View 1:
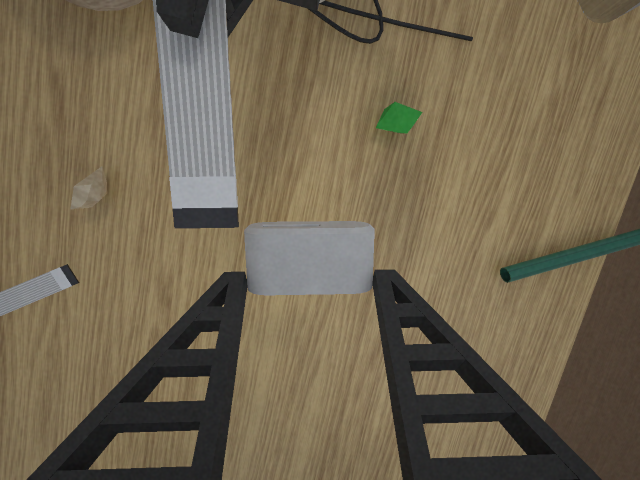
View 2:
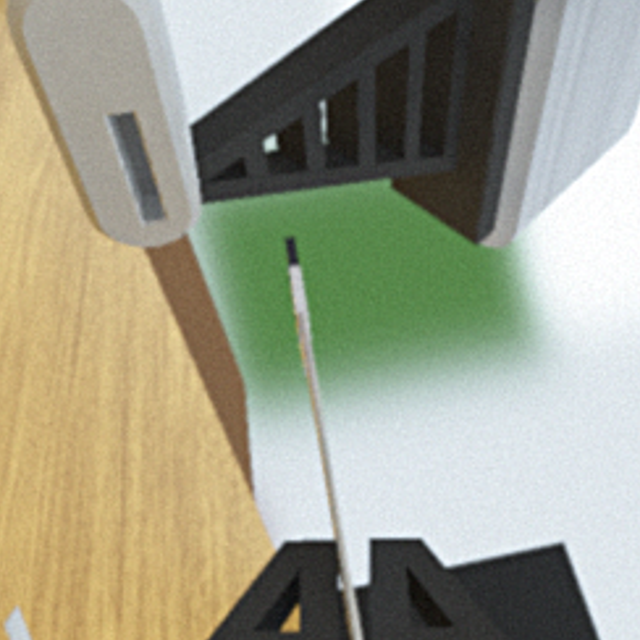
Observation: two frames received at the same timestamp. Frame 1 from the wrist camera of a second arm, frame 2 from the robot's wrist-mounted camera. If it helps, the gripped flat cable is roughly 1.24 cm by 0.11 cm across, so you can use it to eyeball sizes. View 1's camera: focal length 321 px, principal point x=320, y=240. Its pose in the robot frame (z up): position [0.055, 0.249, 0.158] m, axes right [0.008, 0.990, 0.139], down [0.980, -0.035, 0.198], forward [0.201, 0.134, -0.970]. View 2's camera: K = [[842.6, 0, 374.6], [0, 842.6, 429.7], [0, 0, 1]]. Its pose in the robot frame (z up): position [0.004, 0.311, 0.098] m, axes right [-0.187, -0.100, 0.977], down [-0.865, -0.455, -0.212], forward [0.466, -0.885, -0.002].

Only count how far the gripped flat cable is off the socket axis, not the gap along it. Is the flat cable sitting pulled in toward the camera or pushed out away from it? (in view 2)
Pushed out away from the camera, 15 mm.
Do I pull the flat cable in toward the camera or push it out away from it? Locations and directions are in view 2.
Pull it in toward the camera, 15 mm.
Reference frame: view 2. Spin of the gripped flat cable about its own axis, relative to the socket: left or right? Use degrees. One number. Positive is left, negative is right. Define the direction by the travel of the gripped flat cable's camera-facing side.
0
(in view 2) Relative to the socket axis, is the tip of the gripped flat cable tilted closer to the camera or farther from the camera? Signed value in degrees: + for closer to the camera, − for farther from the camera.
0
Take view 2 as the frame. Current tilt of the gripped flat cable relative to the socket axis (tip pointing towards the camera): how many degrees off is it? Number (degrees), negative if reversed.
0
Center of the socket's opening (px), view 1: x=291, y=225
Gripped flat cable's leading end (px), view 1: x=207, y=227
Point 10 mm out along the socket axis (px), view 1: x=290, y=183
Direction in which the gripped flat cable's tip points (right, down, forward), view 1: [0.01, 0.98, 0.19]
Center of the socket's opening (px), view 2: x=139, y=173
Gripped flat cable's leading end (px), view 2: x=294, y=274
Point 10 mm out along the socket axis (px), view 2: x=148, y=252
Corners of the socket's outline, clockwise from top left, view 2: x=107, y=117, x=133, y=113, x=166, y=220, x=144, y=224
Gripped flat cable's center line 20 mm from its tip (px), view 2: x=320, y=427
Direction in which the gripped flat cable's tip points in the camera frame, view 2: [-0.18, -0.87, 0.47]
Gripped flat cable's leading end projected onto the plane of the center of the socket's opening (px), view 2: x=291, y=259
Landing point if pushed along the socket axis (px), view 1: x=207, y=238
